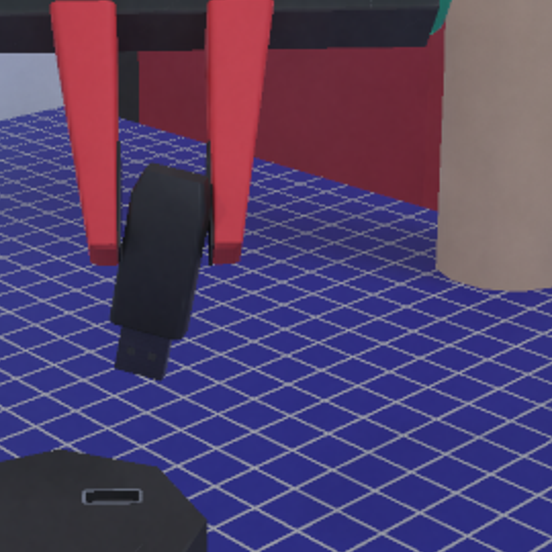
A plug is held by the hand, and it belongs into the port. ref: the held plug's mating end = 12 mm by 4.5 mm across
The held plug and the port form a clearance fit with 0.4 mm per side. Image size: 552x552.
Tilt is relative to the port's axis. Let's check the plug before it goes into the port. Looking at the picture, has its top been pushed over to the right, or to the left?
Right
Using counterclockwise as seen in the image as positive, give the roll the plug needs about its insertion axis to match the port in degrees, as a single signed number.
17
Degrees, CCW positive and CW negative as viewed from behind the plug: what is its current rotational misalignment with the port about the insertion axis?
-17°
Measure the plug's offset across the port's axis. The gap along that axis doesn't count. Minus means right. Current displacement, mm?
-7.1 mm
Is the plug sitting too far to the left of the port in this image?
No
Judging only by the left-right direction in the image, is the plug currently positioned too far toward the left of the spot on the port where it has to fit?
No
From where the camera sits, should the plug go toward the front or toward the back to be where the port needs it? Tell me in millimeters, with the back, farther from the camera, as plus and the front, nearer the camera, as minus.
-12.2 mm
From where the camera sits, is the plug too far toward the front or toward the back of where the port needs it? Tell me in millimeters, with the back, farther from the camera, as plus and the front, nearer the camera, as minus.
+12.2 mm
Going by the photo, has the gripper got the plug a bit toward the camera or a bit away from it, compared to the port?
A bit away from the camera, 12.2 mm.
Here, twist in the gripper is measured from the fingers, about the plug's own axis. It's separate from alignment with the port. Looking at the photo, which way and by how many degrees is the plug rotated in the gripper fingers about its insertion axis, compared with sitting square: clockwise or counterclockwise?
clockwise, 15°
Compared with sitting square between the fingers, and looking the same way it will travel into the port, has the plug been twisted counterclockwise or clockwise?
clockwise
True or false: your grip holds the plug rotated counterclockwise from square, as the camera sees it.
False
